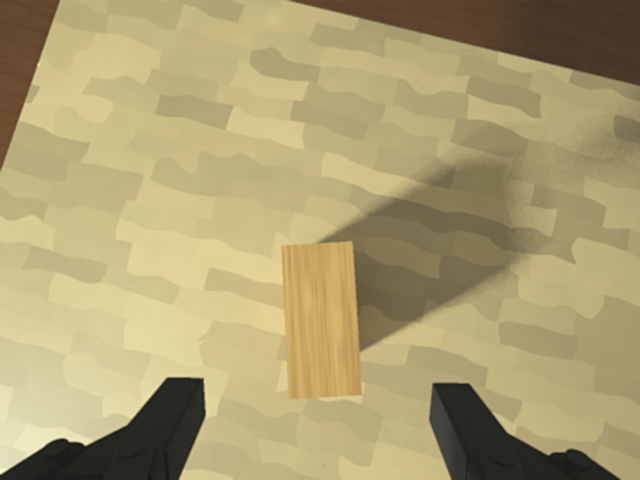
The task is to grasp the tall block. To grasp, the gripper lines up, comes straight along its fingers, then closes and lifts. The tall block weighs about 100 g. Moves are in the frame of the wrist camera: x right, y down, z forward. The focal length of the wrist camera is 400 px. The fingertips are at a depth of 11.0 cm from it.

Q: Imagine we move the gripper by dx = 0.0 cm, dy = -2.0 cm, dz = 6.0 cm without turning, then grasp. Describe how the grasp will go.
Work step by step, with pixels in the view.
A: Open fingertips: (245, 295) and (391, 298)
Their height above the table: 8.7 cm
Way in: clear.
Between the pads: nothing. They close 0.3 cm short of it.
Answer: The fingers miss it, and close on air.

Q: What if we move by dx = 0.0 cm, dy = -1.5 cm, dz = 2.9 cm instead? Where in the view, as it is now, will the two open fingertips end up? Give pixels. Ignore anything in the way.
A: (229, 322) and (407, 325)

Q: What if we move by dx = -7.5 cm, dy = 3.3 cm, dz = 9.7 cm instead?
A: (114, 387) and (233, 389)
